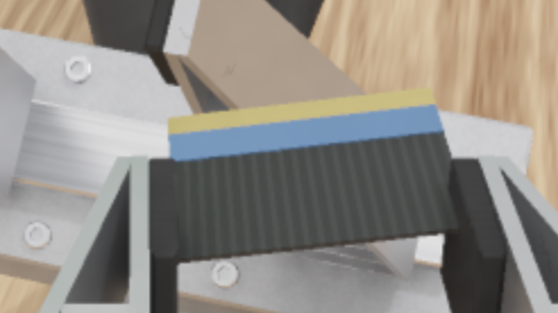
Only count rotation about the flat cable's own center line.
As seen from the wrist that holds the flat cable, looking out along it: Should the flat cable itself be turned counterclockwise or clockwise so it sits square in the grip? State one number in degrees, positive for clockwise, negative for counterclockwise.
7
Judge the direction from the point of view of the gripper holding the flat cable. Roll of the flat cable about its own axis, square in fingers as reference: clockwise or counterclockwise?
Counterclockwise
